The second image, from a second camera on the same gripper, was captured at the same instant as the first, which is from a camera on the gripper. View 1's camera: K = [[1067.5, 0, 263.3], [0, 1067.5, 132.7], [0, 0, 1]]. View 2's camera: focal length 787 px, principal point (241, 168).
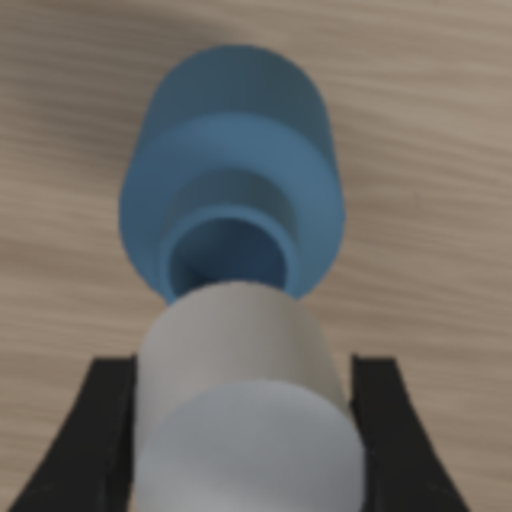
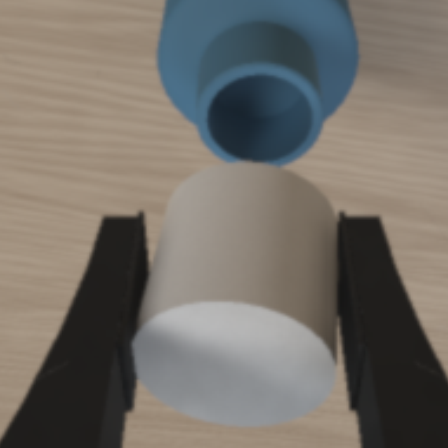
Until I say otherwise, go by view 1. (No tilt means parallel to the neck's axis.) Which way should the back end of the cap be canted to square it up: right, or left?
It should be canted left.
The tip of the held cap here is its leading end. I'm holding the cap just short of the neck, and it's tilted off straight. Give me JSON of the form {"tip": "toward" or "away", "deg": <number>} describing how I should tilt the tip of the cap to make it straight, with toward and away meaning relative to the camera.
{"tip": "toward", "deg": 3}
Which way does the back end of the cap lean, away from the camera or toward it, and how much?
Toward the camera, 3 degrees.
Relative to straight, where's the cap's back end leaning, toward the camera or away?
It's leaning toward the camera.
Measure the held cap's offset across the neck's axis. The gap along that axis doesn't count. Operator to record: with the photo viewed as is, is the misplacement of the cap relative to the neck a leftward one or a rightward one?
Rightward
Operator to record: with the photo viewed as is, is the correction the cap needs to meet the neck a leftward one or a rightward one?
Leftward
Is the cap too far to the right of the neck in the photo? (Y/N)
Y
